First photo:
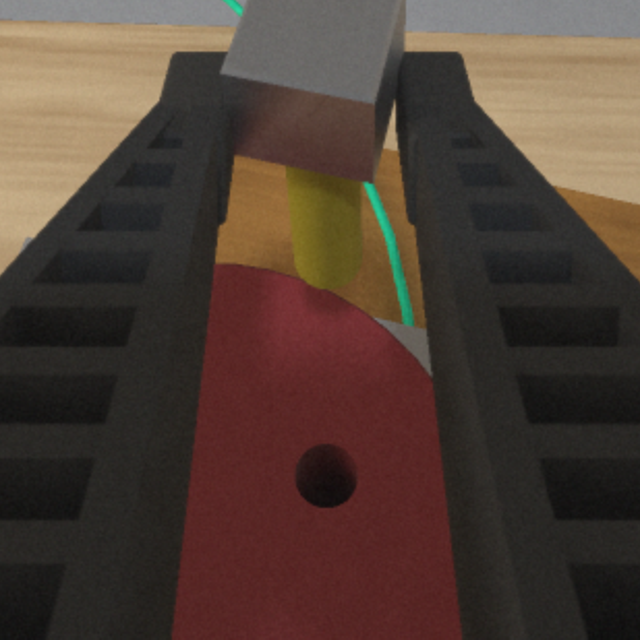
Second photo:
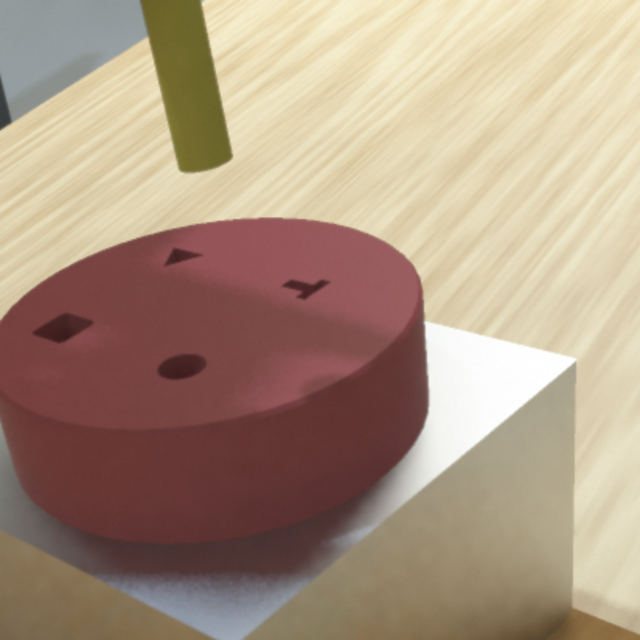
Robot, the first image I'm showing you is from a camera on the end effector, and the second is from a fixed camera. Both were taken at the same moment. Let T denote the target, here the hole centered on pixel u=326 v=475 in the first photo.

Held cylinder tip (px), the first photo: [328, 257]
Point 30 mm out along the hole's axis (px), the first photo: [326, 387]
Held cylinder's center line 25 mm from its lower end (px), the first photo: [323, 166]
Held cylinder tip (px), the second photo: [205, 162]
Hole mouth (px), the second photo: [181, 366]
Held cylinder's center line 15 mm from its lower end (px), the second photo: [186, 74]
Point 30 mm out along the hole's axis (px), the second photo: [154, 224]
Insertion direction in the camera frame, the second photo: [0.19, 0.78, 0.59]
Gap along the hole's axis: 42 mm
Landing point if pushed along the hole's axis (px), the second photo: [240, 375]
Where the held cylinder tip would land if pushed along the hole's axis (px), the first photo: [327, 393]
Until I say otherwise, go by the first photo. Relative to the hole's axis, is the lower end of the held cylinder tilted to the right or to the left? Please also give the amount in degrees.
1° right
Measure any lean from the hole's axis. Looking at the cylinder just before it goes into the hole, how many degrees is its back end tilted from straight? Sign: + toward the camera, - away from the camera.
+5°
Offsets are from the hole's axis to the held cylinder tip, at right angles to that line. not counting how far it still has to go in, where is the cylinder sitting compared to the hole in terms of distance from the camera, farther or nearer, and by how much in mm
farther, 13 mm
